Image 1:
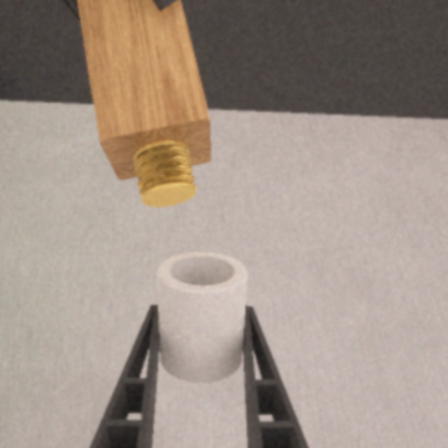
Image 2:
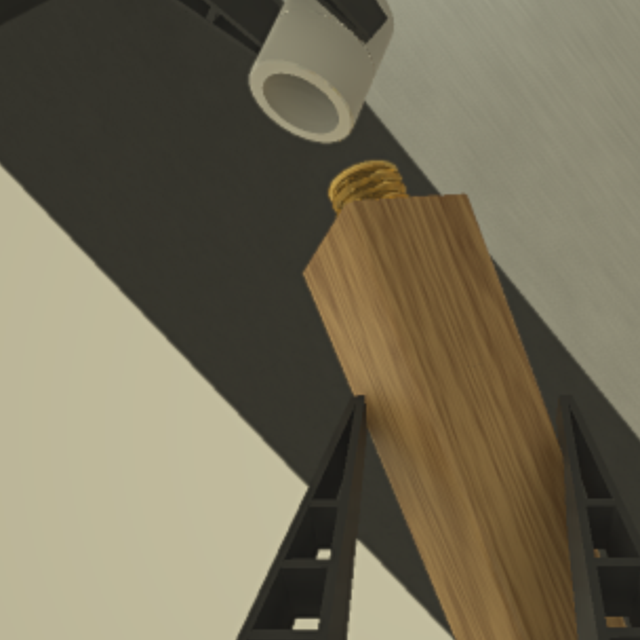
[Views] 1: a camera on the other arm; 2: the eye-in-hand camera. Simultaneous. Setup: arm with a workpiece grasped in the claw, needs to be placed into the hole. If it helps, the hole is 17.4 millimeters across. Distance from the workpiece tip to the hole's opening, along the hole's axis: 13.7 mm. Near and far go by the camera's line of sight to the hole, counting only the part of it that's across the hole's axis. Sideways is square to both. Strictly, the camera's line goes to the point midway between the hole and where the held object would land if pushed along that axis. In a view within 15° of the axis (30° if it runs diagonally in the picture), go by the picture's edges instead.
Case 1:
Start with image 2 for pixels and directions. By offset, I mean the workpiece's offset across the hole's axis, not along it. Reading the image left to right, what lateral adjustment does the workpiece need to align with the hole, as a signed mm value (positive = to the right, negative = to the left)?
-17.9 mm
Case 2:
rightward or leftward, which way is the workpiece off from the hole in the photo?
rightward
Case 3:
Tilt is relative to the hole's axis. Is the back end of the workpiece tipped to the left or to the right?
right
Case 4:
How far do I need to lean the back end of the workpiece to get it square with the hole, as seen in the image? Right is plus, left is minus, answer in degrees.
-39°
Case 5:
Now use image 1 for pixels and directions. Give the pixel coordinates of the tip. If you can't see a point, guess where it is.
(169, 197)
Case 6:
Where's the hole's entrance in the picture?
(202, 270)
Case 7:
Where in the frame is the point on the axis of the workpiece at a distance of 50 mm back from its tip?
(135, 28)
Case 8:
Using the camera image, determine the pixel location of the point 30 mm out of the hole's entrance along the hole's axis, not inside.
(203, 153)
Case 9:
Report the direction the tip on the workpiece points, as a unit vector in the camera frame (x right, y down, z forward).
[0.20, 0.98, -0.09]
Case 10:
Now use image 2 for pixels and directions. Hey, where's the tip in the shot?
(362, 181)
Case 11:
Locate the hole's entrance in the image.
(300, 104)
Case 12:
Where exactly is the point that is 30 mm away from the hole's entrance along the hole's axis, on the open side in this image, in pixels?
(248, 218)
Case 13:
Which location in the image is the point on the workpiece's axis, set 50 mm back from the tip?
(447, 397)
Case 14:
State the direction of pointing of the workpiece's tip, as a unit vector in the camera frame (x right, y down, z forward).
[-0.36, -0.92, 0.15]
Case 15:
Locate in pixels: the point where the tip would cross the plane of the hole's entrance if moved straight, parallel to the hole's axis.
(384, 130)
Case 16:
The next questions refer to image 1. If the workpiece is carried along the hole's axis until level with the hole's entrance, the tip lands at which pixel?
(170, 243)
